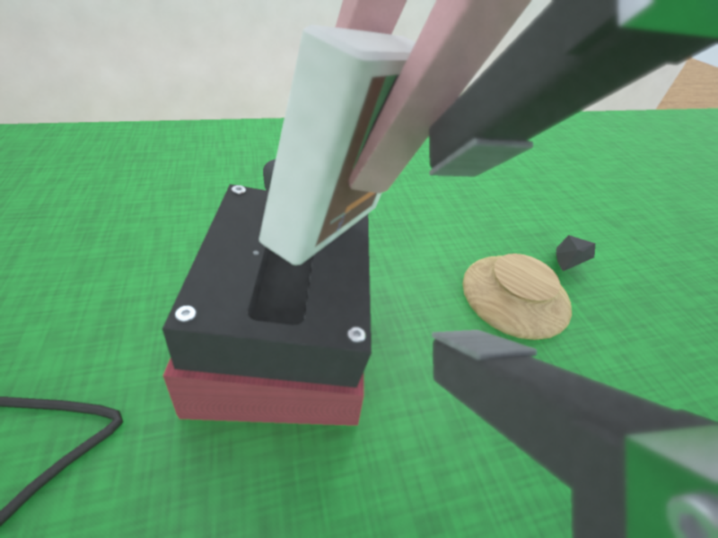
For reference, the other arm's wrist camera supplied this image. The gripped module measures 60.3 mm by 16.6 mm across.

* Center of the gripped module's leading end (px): [325, 223]
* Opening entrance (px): [288, 258]
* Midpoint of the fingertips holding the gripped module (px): [342, 163]
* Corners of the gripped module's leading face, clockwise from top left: [261, 243], [346, 192], [372, 208], [295, 265]
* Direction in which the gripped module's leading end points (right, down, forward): [-0.33, 0.72, 0.61]
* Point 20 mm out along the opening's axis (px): [291, 218]
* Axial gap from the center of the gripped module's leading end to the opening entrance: 15.1 mm
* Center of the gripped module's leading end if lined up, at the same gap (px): [290, 228]
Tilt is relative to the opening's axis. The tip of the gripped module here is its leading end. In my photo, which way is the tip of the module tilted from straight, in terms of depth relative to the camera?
Toward the camera
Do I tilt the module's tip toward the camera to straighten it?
No.
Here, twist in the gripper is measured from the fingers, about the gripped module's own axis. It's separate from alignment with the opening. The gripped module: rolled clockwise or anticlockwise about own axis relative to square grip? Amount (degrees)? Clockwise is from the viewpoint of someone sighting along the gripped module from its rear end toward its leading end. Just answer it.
31 degrees anticlockwise
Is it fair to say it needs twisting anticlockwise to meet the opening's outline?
Yes
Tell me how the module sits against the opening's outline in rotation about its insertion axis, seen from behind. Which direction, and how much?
Clockwise, 30 degrees
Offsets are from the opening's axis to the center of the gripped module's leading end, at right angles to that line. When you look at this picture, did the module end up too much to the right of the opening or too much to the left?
right
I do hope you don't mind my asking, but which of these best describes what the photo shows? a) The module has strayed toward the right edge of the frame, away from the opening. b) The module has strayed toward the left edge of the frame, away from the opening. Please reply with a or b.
a
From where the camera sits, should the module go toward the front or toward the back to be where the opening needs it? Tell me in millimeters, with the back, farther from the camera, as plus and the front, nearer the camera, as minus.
-6.3 mm
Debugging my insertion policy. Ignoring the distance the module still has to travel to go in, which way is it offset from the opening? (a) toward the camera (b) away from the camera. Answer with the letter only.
b
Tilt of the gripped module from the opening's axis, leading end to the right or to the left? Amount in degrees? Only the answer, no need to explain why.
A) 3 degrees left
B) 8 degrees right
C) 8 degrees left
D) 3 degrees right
C
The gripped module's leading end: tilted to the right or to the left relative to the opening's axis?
Left
